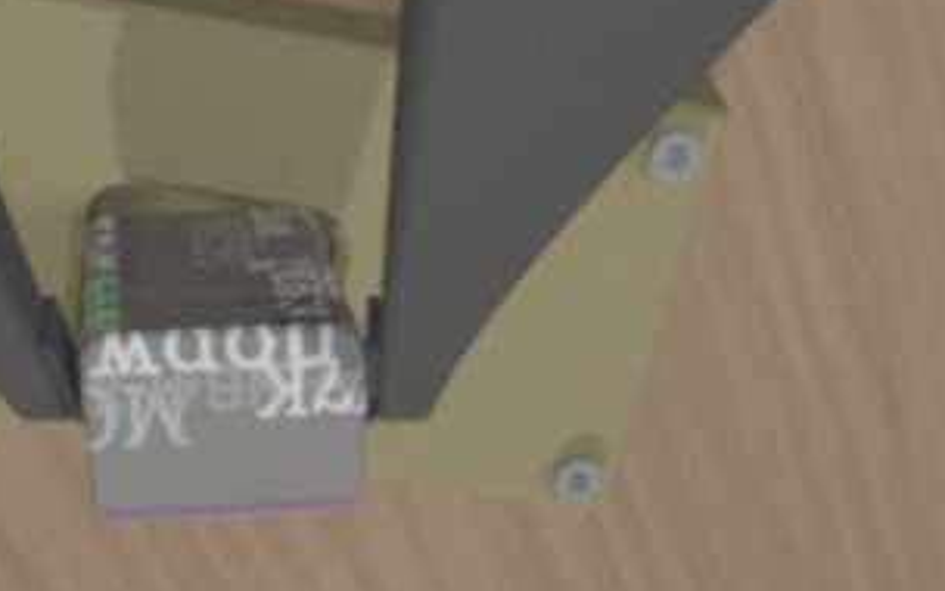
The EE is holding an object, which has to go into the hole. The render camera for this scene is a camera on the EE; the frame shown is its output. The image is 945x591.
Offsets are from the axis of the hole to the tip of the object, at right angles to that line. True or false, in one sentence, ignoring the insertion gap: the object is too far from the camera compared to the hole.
False, it is not too far from the camera.
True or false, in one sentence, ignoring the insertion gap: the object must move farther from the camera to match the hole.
True, it must move farther from the camera.
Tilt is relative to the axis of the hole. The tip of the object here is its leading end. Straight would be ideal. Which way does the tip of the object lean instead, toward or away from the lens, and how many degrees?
Away from the lens, 7°
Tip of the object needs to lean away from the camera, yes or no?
No
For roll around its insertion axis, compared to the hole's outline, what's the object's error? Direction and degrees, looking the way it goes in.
Counterclockwise 10°
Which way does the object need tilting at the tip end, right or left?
Right
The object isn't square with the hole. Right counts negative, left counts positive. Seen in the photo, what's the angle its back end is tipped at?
-5°
